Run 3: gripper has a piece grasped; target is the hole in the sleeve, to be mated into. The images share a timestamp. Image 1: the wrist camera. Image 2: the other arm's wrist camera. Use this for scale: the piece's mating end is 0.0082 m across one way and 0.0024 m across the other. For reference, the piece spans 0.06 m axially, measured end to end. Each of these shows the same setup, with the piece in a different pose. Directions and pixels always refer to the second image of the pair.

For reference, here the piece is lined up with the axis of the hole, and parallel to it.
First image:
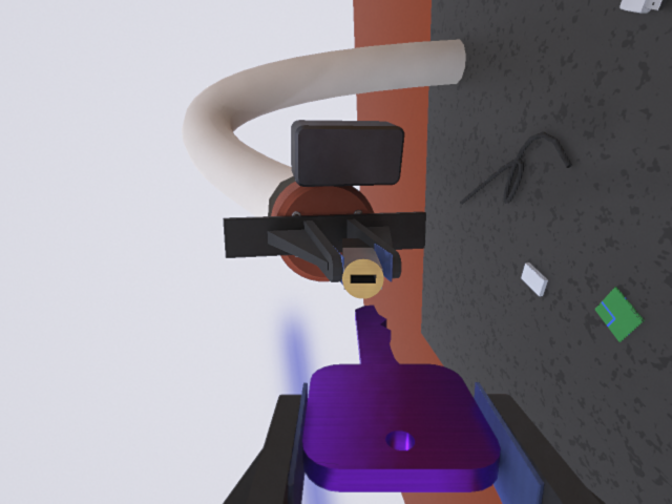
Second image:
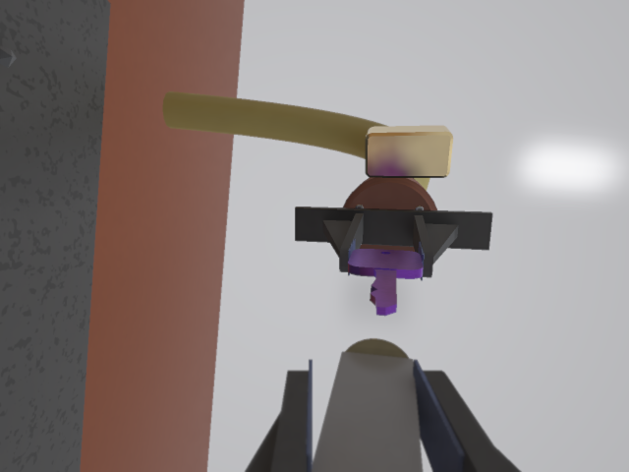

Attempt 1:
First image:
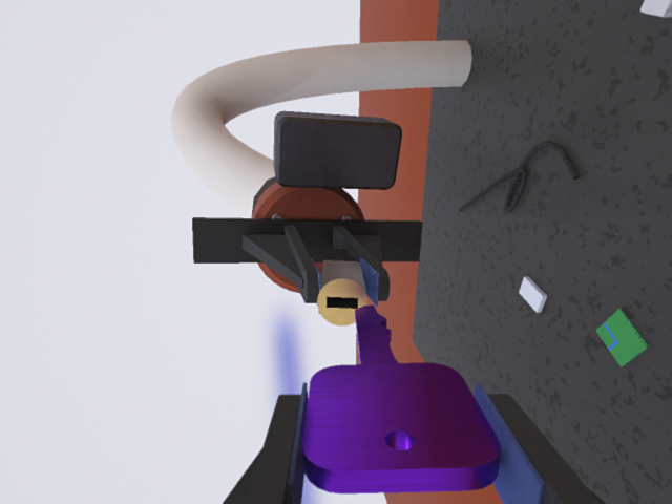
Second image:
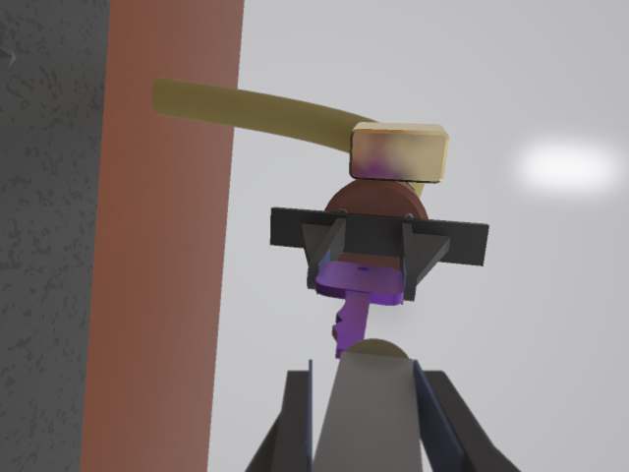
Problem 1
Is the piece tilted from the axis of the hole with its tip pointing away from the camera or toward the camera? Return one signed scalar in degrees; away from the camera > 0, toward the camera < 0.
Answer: 0.0
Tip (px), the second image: [341, 354]

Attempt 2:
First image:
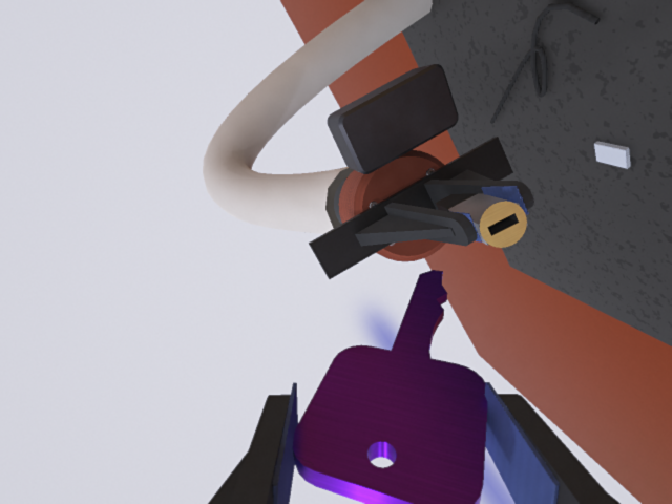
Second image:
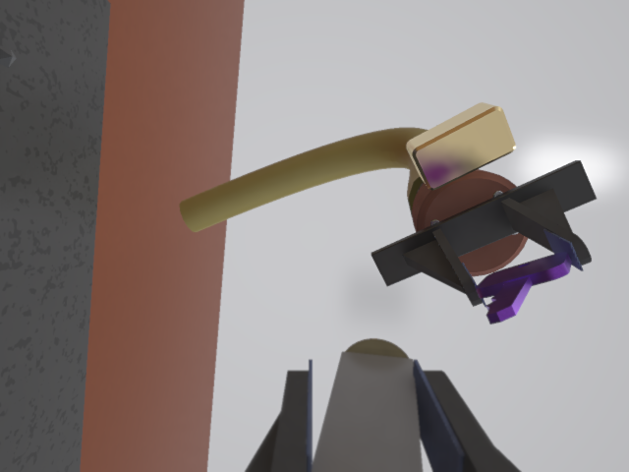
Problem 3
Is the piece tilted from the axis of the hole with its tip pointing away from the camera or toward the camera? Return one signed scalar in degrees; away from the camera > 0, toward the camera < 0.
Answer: -9.5
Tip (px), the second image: [493, 318]

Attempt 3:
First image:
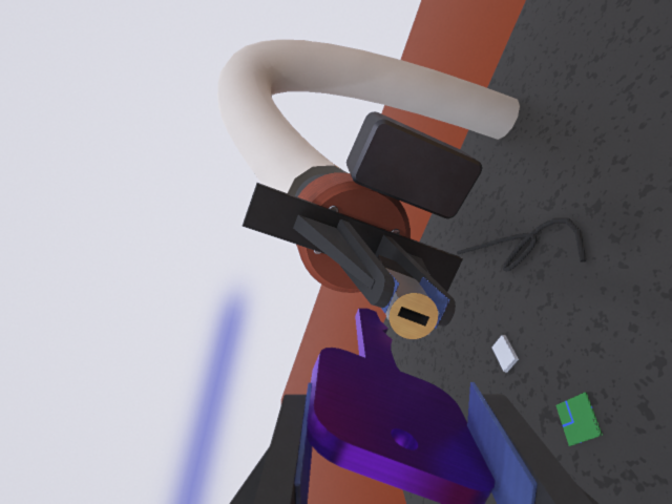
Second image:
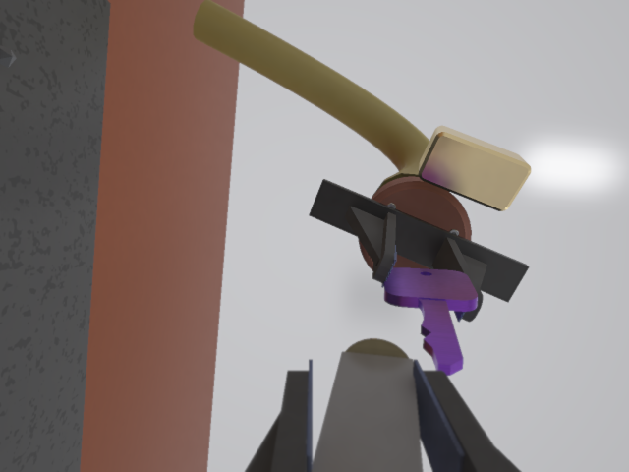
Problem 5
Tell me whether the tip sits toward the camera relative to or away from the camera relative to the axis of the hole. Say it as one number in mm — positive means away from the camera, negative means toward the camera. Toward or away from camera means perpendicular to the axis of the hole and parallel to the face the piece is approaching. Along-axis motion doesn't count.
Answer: 3.3
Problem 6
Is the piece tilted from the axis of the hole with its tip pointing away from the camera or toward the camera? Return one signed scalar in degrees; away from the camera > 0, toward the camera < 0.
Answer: 1.0
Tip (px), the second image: [444, 369]

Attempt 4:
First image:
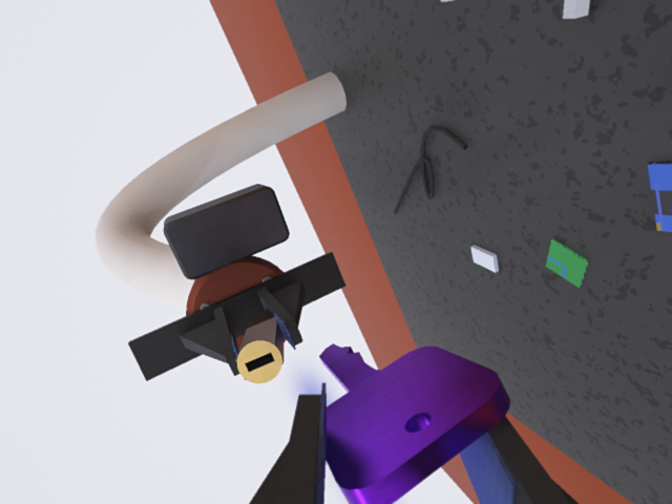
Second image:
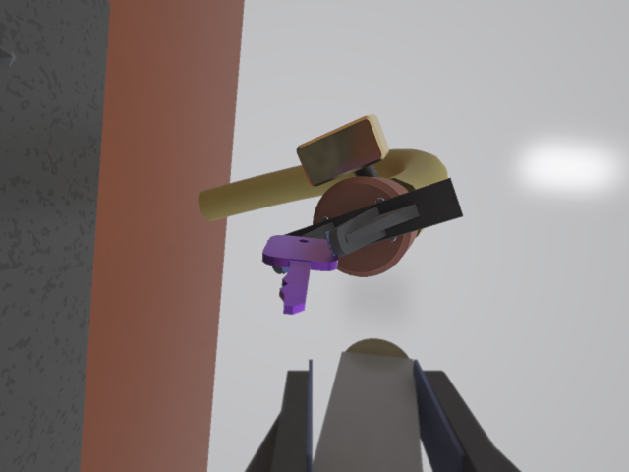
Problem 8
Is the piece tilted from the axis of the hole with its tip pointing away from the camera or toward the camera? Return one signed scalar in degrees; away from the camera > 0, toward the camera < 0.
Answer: 0.7
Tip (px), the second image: [288, 310]

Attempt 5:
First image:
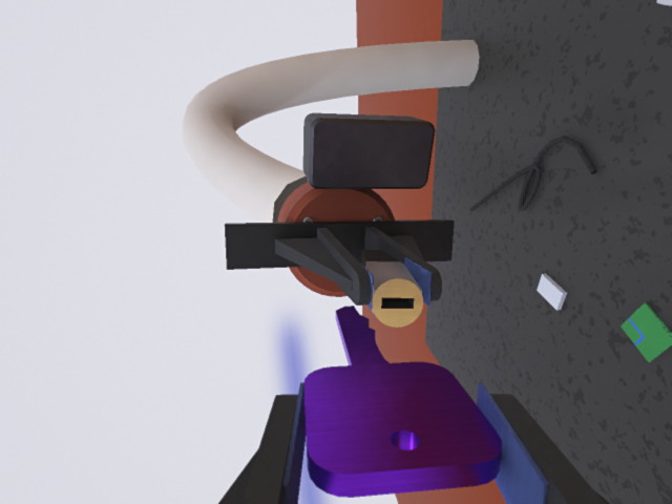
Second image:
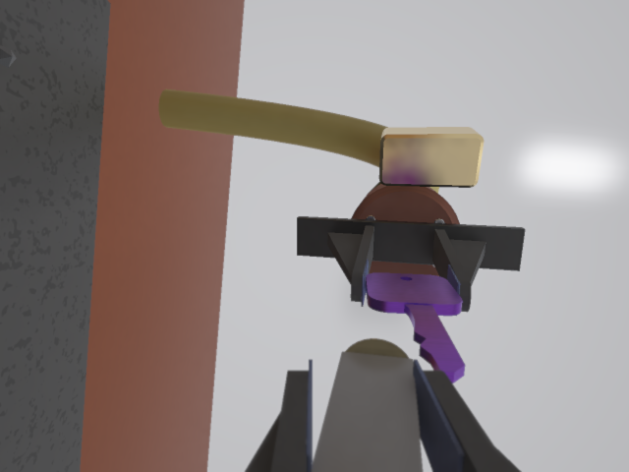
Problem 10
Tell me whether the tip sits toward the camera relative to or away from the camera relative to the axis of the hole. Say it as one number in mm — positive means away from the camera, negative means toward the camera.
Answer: 2.7
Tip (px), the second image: [447, 377]
